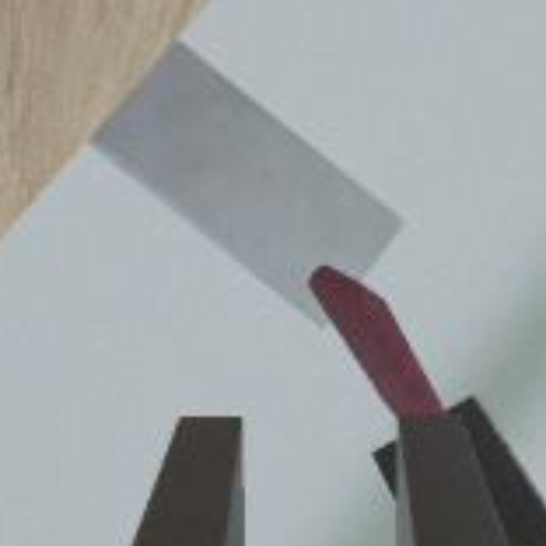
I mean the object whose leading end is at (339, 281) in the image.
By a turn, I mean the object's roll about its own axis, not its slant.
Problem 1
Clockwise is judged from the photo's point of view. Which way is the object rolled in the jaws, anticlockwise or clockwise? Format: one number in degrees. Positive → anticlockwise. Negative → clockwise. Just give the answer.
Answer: 30
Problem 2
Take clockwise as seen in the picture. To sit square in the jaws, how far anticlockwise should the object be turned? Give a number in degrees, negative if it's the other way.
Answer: -30
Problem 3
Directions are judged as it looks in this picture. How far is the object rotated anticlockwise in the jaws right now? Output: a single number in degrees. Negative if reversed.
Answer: 30
